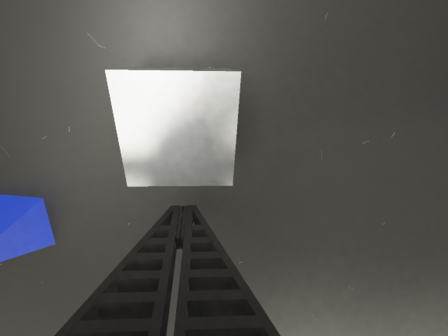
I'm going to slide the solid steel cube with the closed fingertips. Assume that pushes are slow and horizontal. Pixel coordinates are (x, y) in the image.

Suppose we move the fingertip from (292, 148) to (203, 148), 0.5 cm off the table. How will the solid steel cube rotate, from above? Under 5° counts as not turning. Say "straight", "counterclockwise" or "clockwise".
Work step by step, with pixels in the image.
In the image, it goes mostly left.
The center of mass is at (182, 120). Projected to the push's height, it's at (184, 112).
The push's line passes below the center of mass.
Pushing left, below the center of mass, turns it clockwise.
Answer: clockwise
